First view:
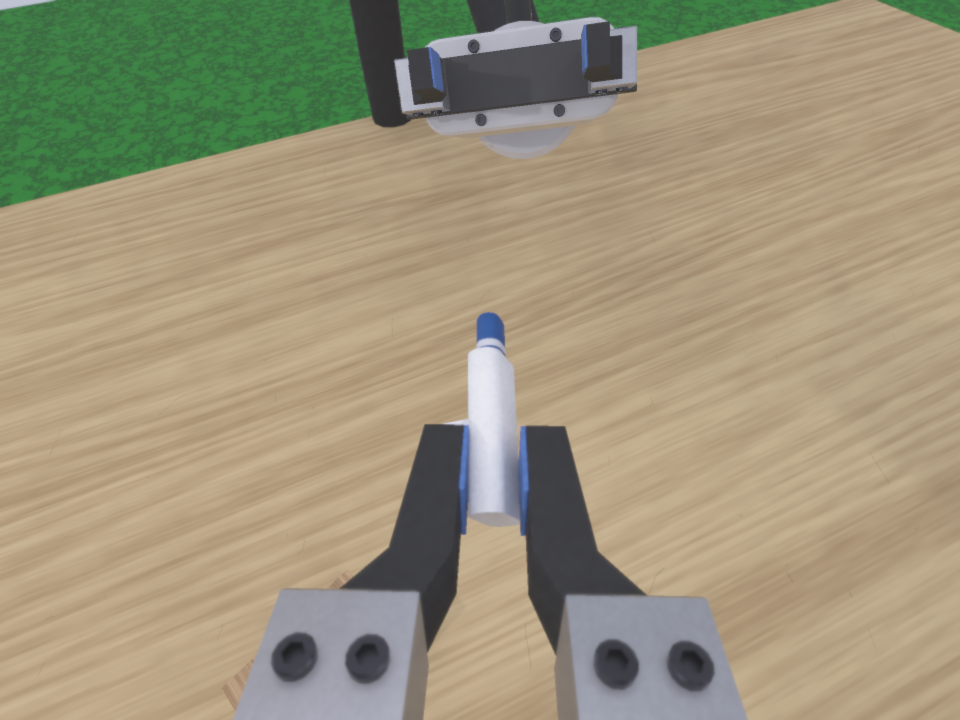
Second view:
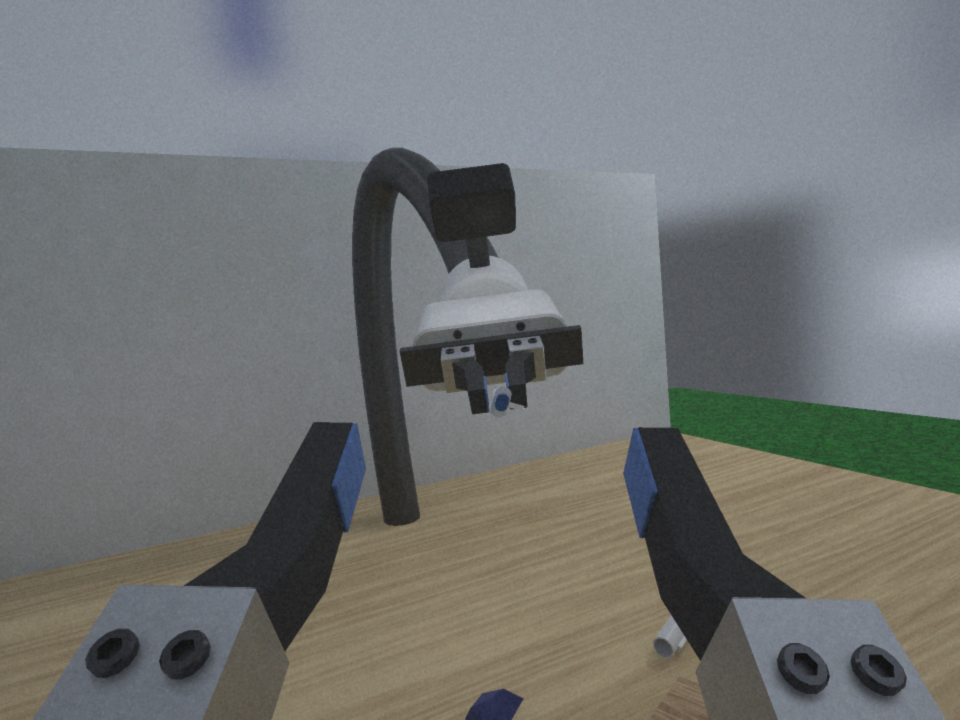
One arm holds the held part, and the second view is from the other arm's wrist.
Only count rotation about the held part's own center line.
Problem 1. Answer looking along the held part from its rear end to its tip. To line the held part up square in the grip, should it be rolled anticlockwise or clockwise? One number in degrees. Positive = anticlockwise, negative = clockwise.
-23
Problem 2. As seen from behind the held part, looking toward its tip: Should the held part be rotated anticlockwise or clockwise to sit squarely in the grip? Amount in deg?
Clockwise, 23°
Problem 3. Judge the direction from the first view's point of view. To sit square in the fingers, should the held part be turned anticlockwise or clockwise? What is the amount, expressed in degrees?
Clockwise, 23°
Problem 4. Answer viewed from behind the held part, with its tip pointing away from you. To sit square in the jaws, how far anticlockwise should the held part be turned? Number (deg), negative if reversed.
-23
